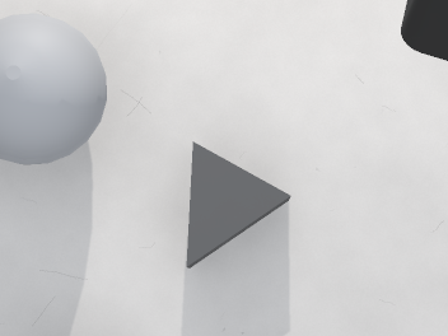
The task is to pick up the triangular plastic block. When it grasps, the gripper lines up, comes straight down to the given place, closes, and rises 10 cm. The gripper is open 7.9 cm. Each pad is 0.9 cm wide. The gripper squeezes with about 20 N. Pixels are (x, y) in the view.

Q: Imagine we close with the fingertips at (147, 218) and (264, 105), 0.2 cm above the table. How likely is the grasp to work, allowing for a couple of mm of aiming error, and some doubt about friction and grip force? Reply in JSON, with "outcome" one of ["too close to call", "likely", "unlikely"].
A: {"outcome": "too close to call"}
